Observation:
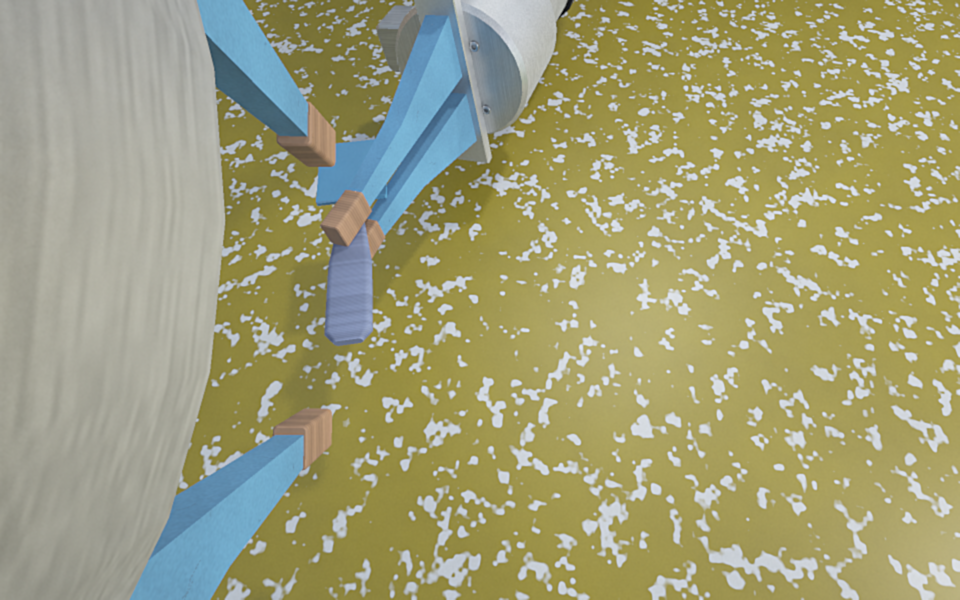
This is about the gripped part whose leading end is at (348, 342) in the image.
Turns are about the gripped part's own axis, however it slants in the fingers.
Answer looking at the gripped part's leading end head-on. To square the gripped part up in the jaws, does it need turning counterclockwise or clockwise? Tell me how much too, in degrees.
9° counterclockwise

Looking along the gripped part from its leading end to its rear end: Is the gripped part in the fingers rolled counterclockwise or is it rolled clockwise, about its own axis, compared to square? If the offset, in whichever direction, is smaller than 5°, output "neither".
clockwise
